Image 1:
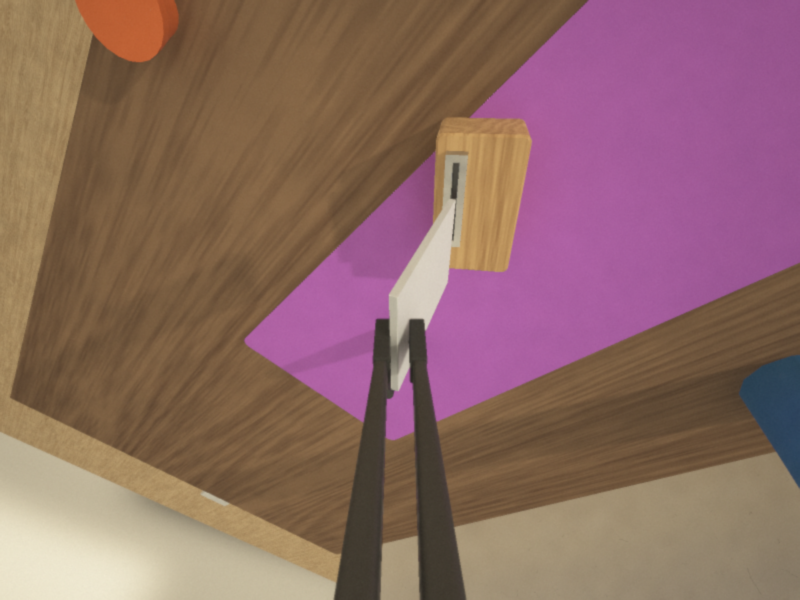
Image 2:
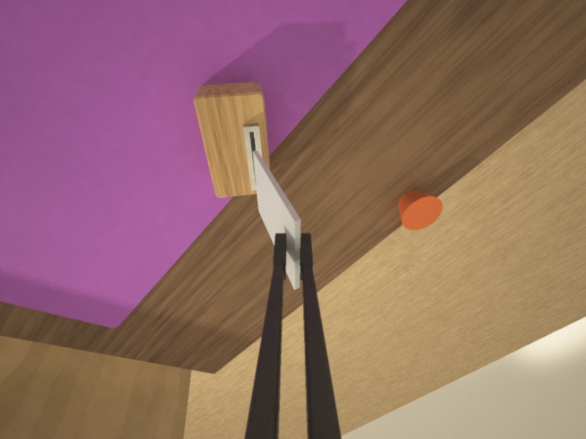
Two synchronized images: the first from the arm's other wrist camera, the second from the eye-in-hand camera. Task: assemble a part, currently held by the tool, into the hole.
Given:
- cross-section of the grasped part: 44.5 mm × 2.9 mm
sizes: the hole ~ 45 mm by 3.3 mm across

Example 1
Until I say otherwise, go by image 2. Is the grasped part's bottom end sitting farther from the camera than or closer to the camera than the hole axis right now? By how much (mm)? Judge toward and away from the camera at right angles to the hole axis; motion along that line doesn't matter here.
3 mm closer
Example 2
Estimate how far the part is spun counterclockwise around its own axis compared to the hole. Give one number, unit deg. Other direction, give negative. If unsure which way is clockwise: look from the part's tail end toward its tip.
-1
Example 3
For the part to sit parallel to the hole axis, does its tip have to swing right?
yes
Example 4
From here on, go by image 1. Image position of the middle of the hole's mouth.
(453, 204)
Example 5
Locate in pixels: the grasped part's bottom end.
(448, 243)
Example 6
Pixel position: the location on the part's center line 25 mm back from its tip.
(433, 271)
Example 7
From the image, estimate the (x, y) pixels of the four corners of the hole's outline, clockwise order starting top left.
(452, 163), (459, 163), (453, 240), (447, 240)
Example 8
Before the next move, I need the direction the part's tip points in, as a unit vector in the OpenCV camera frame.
[0.34, -0.59, 0.73]
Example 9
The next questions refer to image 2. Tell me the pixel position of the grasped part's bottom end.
(257, 182)
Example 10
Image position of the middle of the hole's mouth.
(255, 160)
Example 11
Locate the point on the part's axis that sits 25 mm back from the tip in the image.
(268, 203)
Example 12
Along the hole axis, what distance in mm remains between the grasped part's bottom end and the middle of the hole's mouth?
38 mm
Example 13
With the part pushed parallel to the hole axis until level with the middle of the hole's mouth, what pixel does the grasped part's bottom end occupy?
(254, 157)
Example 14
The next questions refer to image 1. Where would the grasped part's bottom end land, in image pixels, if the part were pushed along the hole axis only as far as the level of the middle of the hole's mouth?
(452, 209)
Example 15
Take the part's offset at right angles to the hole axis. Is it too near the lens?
No
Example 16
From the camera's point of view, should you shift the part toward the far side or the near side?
The near side
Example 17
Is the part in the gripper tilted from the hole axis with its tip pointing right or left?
right
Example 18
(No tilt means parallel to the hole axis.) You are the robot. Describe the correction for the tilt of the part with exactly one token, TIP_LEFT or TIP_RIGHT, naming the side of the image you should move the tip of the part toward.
TIP_LEFT
